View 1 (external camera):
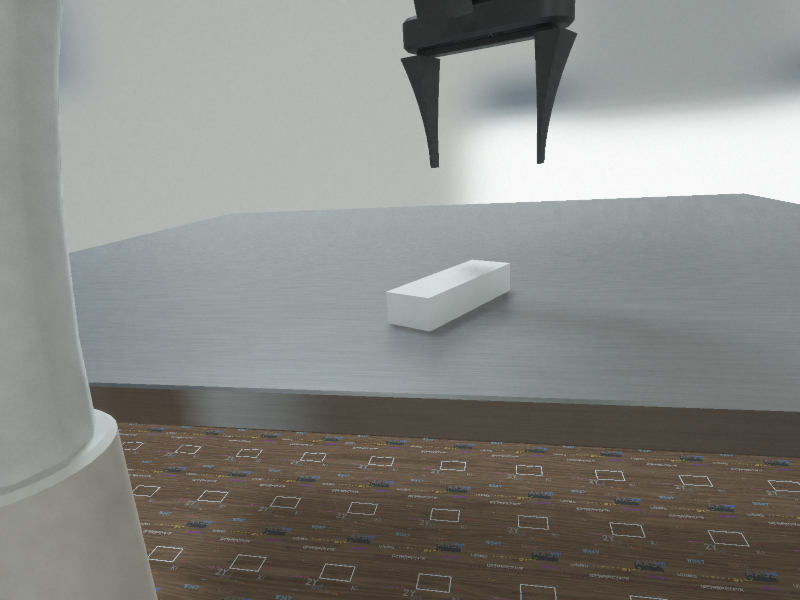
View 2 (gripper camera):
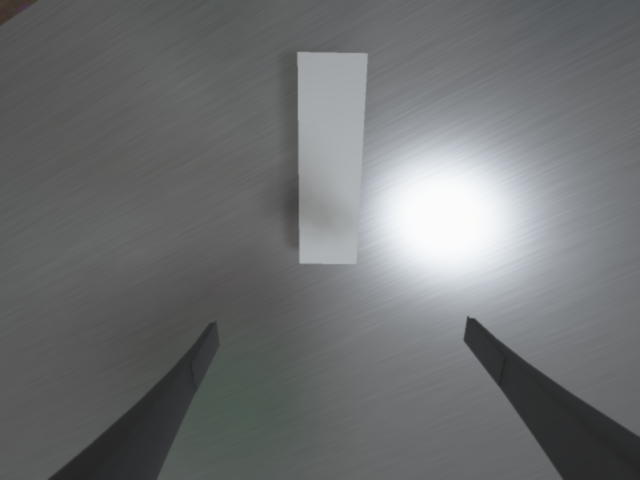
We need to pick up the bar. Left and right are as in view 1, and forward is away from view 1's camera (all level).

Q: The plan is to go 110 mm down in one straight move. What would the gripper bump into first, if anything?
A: Nothing
